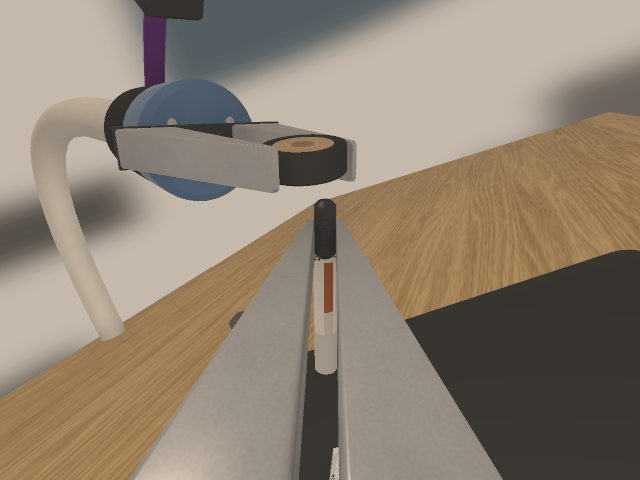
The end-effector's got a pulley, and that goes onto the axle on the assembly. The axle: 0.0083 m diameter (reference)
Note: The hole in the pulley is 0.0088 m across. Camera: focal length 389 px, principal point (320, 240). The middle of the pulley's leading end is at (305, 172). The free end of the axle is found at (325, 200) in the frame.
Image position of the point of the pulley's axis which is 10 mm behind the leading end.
(303, 146)

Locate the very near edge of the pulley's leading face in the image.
(304, 186)

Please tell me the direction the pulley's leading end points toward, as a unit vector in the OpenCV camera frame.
[0.05, 0.89, 0.46]

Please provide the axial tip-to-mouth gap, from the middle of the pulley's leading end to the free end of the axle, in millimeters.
9.2

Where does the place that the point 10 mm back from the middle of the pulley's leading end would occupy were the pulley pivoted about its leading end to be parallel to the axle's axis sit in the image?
(304, 145)

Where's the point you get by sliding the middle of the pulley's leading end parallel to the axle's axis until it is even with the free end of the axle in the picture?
(305, 196)

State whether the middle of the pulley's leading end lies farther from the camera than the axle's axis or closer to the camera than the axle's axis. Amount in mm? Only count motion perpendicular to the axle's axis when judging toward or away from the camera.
6.3 mm farther

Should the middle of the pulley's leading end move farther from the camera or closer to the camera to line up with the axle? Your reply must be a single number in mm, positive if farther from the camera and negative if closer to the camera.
-6.3

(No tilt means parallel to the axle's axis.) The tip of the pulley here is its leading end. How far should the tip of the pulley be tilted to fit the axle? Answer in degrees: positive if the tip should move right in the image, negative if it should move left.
-2°

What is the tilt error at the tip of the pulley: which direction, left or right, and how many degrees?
Right, 2°

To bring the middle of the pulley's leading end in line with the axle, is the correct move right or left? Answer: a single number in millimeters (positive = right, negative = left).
7.3

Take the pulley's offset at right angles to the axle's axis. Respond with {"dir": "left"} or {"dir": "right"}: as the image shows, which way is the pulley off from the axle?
{"dir": "left"}

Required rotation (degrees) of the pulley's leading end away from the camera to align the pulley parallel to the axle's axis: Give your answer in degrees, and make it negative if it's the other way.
-8

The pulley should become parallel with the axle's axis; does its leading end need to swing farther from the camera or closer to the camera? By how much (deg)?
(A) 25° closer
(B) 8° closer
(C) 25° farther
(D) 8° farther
B
